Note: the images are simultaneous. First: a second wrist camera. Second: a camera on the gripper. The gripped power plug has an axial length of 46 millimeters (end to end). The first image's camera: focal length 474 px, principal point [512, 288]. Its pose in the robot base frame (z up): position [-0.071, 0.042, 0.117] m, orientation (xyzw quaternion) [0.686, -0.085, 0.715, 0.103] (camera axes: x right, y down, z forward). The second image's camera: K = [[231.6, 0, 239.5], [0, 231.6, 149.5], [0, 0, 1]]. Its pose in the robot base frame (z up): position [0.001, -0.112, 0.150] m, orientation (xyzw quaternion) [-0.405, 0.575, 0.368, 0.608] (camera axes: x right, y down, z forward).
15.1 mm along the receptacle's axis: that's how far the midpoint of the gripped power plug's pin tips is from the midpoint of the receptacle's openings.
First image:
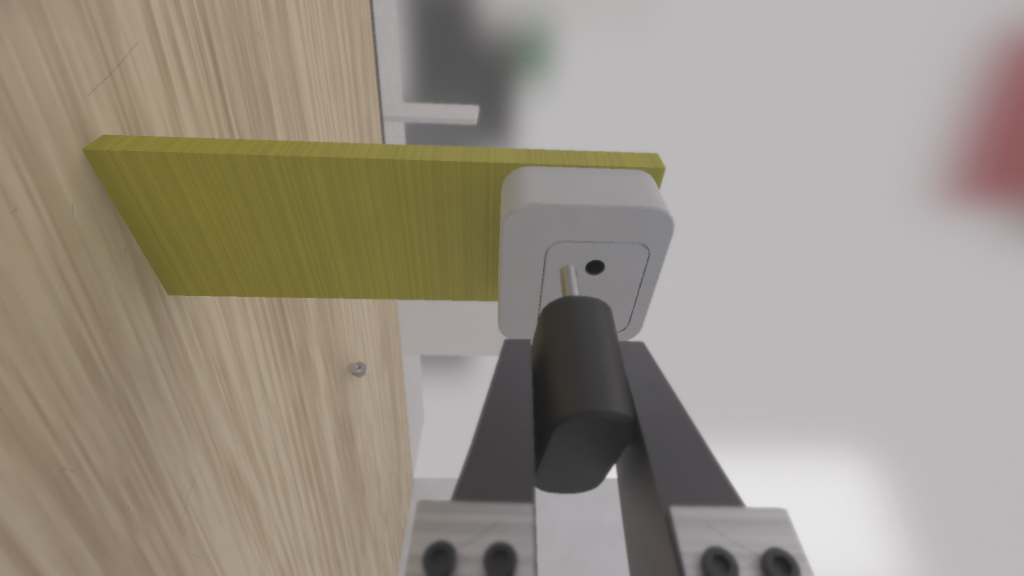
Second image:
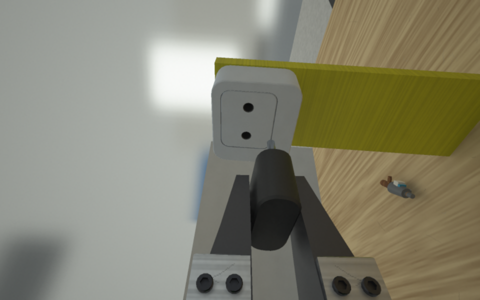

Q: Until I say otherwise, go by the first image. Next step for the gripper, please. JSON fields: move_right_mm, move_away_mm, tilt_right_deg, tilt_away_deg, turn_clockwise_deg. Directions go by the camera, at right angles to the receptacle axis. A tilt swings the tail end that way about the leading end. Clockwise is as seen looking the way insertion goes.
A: {"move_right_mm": 8.7, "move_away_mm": 14.5, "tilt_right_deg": 1, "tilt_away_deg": -3, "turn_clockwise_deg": -5}
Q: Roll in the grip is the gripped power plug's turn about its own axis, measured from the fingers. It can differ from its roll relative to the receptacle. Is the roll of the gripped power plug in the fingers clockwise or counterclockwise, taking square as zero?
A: Clockwise
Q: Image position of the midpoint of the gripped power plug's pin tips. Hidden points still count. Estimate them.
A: [559, 295]
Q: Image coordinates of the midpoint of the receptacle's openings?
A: [590, 291]
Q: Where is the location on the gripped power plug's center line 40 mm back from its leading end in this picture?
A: [576, 433]
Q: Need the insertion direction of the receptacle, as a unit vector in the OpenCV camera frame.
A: [-0.02, -0.67, 0.75]
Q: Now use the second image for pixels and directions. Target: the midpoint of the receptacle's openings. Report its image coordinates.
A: [247, 122]
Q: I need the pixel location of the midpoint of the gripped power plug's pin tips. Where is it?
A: [267, 156]
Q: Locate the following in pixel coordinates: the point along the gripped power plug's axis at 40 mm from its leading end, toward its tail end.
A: [271, 215]
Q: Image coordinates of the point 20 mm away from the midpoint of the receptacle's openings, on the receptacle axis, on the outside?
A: [246, 143]
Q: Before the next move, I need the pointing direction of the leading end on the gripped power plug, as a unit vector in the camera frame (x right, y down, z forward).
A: [0.05, -0.59, 0.80]
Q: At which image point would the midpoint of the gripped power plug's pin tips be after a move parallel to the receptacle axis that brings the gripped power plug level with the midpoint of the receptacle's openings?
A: [266, 140]
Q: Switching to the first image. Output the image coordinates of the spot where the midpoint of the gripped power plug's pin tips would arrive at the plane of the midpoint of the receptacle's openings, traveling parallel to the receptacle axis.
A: [554, 260]
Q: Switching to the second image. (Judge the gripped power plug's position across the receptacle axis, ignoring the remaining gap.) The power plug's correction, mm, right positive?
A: -11.0 mm
